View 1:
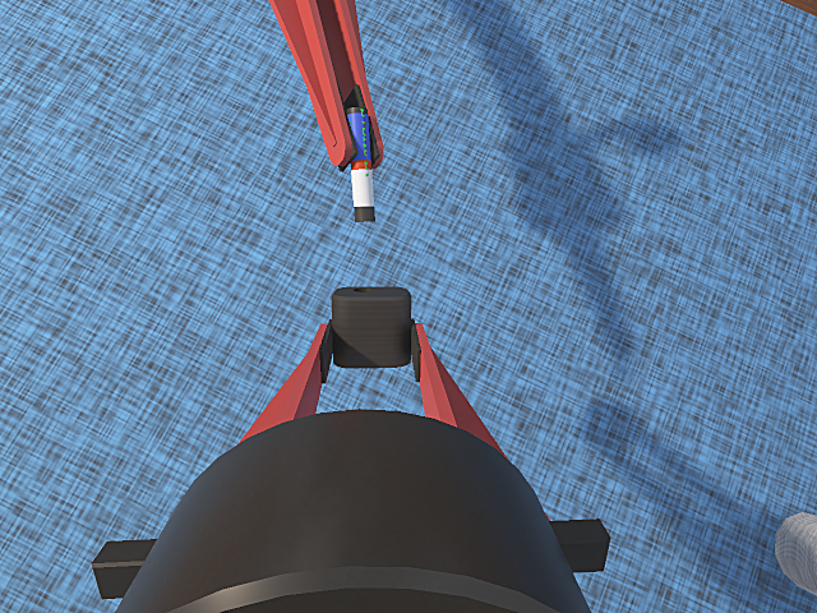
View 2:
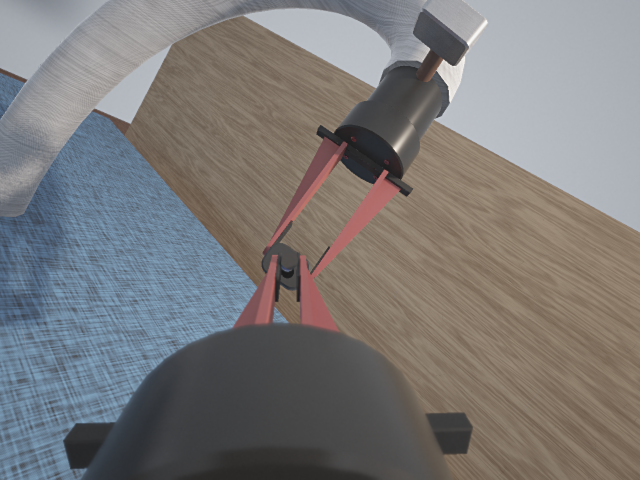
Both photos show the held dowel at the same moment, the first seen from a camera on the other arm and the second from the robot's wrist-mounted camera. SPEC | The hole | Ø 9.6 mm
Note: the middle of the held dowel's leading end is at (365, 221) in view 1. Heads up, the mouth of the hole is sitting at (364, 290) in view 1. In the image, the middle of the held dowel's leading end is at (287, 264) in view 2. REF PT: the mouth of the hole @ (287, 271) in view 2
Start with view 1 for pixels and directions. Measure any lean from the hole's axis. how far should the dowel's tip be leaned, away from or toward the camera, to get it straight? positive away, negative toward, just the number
+2°
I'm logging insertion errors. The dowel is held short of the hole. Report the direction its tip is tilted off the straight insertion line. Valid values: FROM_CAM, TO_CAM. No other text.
TO_CAM
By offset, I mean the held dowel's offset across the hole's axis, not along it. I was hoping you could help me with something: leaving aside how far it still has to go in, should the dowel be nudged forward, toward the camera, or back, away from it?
back
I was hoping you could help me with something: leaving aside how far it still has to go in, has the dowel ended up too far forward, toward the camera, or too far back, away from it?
forward
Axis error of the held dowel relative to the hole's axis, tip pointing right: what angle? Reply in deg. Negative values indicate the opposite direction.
3
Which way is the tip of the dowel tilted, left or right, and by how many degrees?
Right, 3 degrees
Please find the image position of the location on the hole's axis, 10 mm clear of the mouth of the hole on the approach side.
(363, 267)
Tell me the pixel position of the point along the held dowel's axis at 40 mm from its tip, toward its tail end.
(357, 122)
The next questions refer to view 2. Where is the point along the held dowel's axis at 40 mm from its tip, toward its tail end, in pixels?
(289, 261)
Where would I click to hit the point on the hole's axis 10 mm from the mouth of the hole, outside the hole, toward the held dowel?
(287, 270)
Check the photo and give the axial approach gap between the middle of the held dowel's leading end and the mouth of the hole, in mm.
30.1 mm
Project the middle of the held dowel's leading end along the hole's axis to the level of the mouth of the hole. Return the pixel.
(287, 269)
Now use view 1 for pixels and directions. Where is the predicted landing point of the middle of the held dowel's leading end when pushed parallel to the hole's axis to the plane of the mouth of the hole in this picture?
(366, 290)
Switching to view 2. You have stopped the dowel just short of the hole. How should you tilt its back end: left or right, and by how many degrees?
Left, 2°
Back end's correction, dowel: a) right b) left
b
